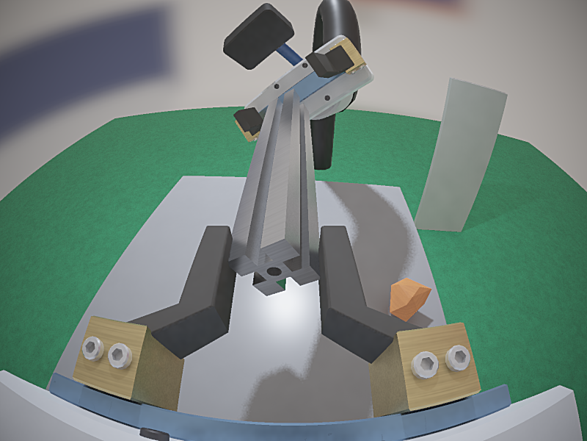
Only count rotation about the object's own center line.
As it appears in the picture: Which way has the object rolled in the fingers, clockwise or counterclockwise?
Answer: counterclockwise
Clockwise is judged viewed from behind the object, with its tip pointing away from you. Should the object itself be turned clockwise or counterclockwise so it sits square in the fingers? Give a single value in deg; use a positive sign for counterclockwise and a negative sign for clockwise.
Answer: -31.6
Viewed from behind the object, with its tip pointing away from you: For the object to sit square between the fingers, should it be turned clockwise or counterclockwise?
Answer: clockwise
